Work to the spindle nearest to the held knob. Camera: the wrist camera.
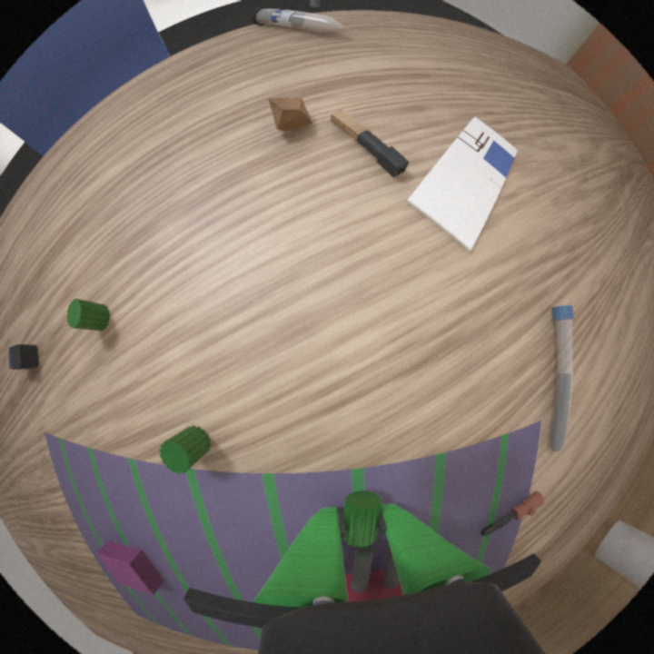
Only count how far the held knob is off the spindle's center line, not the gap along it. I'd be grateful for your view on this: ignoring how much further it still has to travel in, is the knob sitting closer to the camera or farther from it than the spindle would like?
closer
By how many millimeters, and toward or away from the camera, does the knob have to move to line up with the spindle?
2 mm away from the camera.
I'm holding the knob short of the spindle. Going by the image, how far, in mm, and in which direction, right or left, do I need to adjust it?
3 mm, right
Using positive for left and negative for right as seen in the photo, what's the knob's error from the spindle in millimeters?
+3 mm
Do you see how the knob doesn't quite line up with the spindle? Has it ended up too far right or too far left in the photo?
It's ended up too far left.
